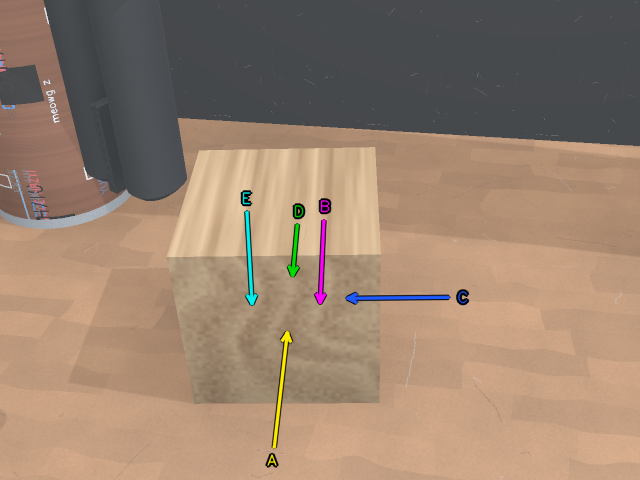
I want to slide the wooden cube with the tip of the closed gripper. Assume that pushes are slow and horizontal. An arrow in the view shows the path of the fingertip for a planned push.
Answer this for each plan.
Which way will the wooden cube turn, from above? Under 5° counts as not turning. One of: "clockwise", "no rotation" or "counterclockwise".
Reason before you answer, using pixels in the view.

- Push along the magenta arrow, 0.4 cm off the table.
Center of mass: (286, 272)
Path: (323, 220) to (320, 302)
Looking along the push, its line passes 1.0 cm left of the center of mass.
Pushing on the left turns it clockwise.
Answer: clockwise
